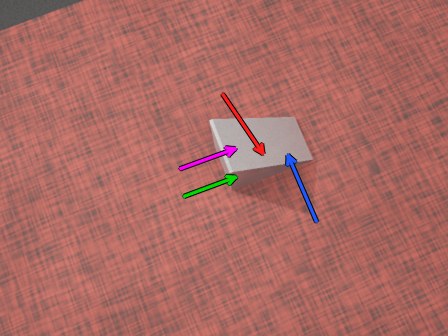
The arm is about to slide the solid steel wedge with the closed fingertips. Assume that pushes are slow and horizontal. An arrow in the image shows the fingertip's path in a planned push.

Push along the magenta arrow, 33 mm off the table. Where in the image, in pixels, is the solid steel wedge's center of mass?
[252, 150]

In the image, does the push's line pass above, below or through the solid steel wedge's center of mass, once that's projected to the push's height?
Through it

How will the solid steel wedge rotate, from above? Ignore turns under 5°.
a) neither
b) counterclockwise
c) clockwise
a
